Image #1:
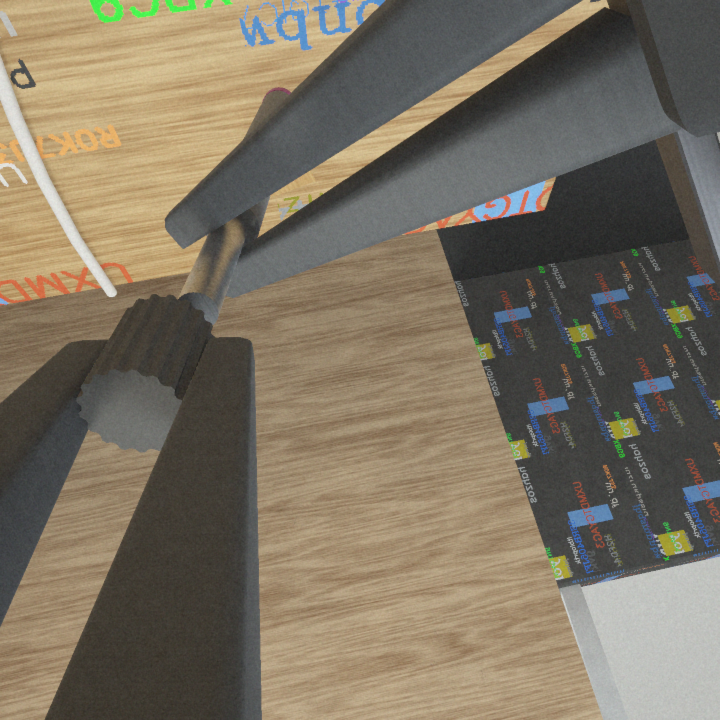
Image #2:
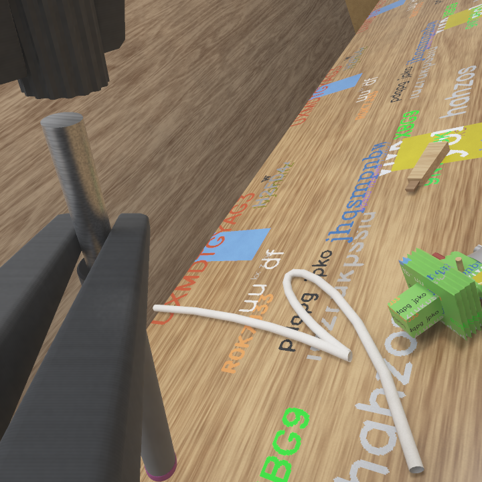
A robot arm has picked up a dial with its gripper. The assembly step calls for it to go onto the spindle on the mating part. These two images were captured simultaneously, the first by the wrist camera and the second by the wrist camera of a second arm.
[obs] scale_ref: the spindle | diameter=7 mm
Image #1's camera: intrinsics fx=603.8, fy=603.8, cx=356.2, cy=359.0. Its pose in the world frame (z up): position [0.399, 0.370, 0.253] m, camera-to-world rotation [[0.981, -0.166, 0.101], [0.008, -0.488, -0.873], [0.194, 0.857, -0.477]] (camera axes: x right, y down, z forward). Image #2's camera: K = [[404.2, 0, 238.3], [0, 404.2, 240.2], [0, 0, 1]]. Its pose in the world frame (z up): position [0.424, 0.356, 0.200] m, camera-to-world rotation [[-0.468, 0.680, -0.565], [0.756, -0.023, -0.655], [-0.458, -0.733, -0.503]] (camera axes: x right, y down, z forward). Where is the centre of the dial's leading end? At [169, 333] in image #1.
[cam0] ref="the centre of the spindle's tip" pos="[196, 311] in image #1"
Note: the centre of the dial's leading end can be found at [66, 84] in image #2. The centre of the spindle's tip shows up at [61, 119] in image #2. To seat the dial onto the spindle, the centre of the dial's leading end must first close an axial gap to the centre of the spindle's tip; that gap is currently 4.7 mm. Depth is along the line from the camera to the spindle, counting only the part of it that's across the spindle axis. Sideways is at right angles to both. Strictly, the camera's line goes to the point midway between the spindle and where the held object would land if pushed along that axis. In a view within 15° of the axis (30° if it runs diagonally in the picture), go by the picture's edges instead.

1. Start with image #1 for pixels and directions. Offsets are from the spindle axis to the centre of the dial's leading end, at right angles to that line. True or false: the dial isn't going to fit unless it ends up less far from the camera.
True
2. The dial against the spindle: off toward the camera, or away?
away
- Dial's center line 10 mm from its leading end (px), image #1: [151, 371]
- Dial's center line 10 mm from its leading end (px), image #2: [49, 20]
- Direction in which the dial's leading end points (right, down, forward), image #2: [0.01, 0.78, 0.63]
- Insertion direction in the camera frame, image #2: [0.01, 0.78, 0.63]
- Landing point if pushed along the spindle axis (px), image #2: [73, 111]
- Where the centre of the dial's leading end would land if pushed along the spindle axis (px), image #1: [176, 318]
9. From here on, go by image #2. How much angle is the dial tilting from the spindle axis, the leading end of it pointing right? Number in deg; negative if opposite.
0
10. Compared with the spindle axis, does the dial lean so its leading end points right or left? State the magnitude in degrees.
0 deg
